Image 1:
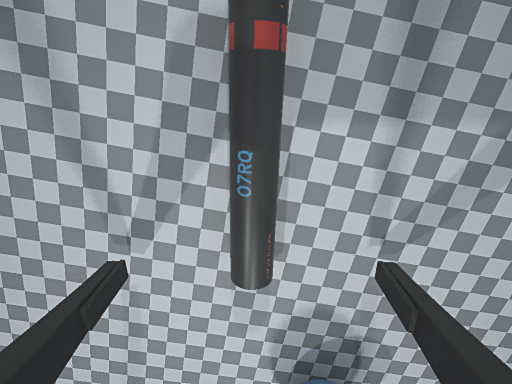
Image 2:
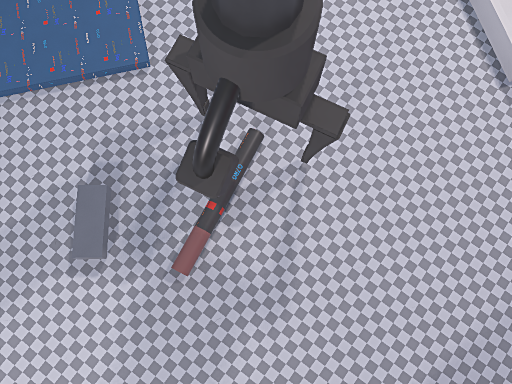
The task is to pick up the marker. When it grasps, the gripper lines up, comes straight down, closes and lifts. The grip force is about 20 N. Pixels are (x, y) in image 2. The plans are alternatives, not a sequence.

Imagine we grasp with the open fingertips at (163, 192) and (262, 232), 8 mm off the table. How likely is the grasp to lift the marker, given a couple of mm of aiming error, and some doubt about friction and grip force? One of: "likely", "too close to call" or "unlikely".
likely

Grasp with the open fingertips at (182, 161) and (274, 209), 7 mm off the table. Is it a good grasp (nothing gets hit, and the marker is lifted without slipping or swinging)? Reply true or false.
true

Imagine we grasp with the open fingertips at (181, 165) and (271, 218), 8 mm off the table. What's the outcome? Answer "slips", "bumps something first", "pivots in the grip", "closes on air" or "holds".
holds

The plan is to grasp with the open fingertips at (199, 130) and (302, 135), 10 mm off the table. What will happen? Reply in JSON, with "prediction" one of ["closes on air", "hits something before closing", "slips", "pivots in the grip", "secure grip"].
{"prediction": "slips"}

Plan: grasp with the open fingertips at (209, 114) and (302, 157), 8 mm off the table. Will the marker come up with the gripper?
Yes.
